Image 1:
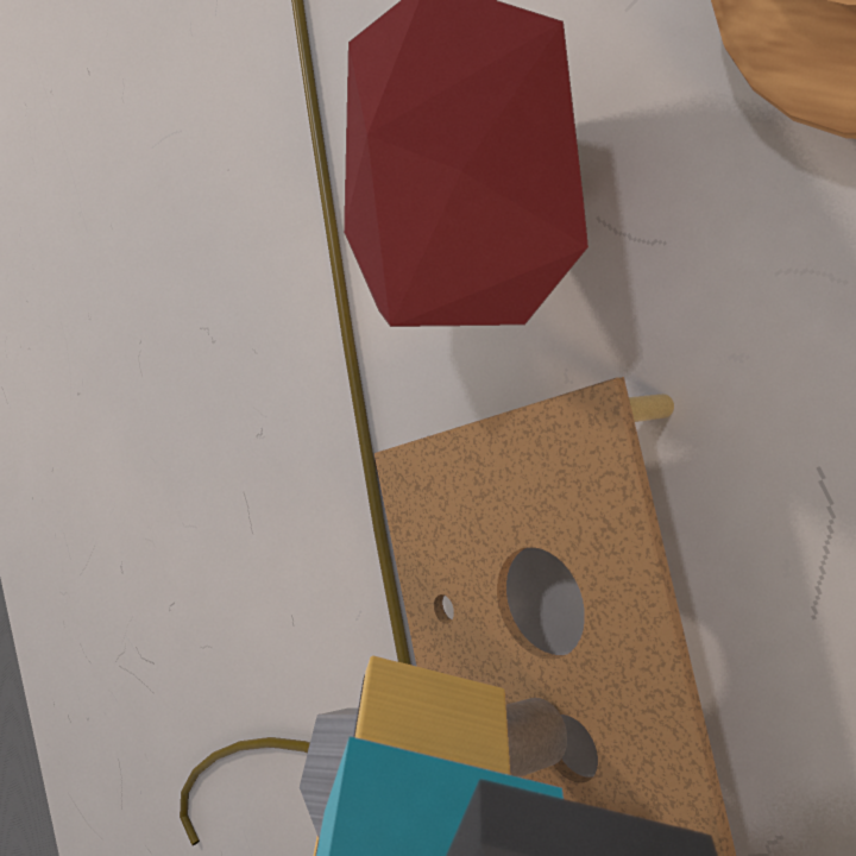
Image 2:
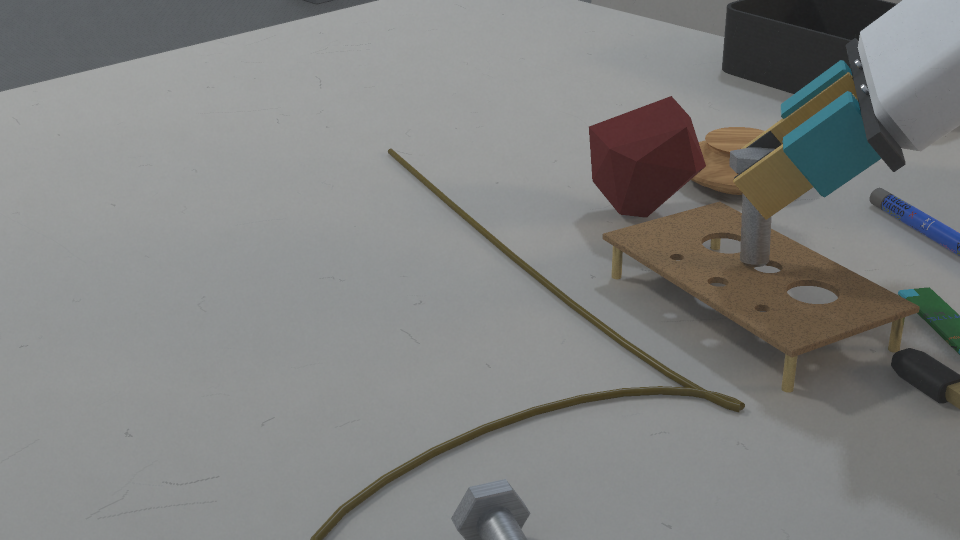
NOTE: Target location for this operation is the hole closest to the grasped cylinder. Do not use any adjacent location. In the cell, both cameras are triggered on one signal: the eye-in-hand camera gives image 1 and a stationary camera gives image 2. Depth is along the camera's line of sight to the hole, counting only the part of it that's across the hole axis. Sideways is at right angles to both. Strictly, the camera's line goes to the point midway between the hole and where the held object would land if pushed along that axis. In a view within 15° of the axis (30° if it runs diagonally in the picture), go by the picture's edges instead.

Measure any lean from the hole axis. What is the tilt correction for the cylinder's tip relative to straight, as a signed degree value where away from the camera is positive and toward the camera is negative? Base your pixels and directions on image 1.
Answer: -7°
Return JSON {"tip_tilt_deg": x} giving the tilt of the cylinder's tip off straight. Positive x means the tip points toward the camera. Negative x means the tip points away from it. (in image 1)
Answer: {"tip_tilt_deg": -7}
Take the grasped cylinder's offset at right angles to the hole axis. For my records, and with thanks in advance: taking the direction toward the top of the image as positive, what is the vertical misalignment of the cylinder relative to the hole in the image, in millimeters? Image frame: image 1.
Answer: +5 mm
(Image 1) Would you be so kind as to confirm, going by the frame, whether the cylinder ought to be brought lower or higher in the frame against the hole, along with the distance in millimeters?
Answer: Lower, 5 mm
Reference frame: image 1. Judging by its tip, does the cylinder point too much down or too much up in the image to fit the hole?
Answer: down
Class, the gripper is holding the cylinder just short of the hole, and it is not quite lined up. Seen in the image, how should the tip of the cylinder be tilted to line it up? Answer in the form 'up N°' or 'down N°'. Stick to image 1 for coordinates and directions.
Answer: up 6°
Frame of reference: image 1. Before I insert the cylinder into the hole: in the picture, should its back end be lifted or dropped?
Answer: Dropped
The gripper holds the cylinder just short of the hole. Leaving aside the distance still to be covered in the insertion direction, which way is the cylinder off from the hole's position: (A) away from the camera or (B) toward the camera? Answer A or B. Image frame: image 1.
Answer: A
